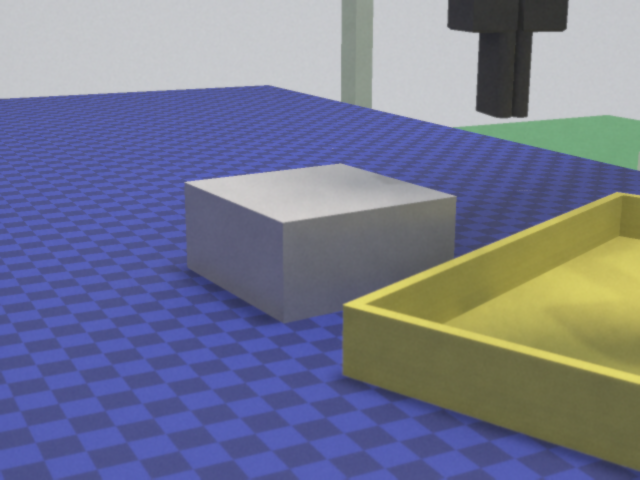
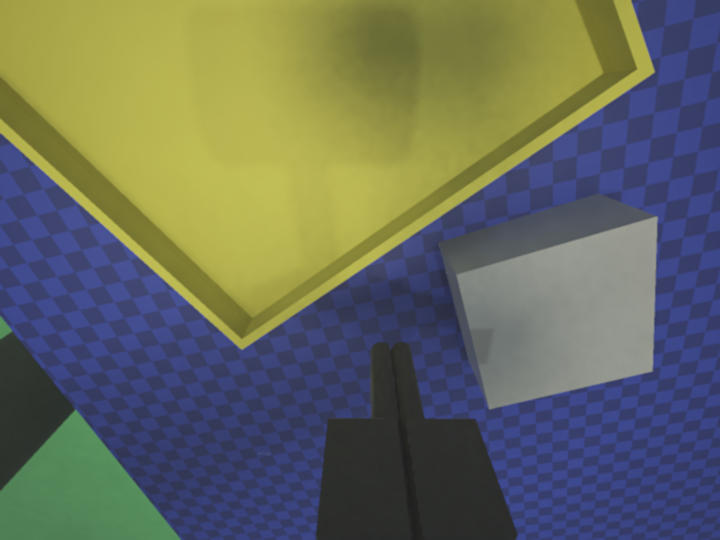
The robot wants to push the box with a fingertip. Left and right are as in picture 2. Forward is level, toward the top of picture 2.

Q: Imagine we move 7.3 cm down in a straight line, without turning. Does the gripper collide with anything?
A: Yes.
